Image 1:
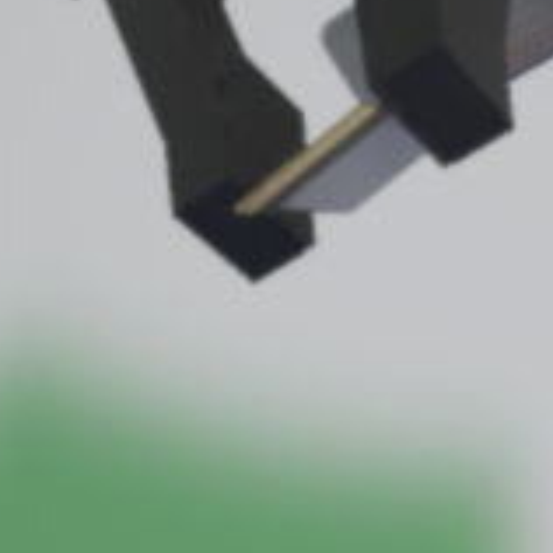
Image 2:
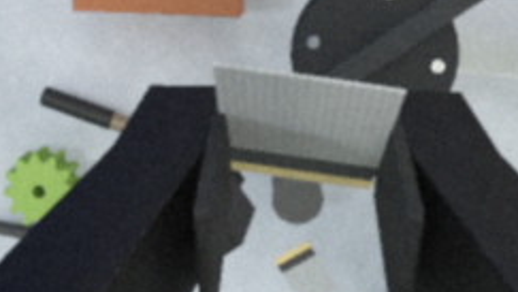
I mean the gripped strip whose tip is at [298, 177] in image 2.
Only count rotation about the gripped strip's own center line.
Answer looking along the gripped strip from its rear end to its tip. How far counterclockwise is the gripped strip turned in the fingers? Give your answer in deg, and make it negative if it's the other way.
-7
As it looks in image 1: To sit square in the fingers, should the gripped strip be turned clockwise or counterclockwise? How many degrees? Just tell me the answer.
clockwise, 7°
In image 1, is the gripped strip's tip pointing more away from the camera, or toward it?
toward
